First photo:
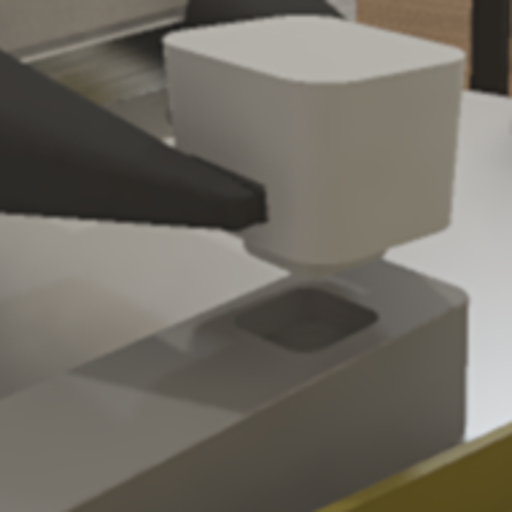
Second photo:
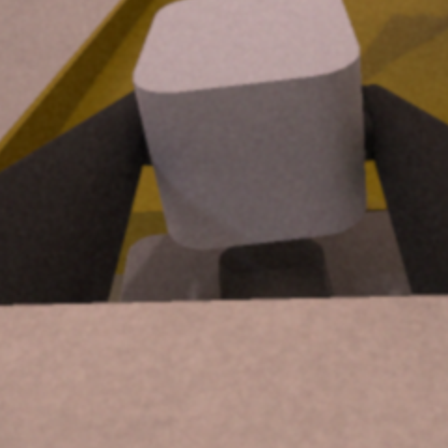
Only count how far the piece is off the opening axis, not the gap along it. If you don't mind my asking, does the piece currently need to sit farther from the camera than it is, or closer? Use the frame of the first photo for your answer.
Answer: farther
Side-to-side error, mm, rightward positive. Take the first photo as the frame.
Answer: 1.9 mm
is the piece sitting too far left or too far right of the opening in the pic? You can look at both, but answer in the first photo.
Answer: too far right
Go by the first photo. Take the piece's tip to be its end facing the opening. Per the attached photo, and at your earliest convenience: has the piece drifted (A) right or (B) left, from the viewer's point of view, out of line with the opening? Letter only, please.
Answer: A
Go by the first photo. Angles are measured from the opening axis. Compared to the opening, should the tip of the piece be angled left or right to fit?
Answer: Right.
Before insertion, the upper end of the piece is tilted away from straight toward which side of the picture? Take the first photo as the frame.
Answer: Right
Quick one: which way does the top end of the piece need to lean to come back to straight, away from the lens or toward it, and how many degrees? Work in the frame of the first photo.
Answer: Toward the lens, 2.9°
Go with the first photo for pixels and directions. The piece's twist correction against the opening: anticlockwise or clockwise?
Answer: The twist correction is anticlockwise.
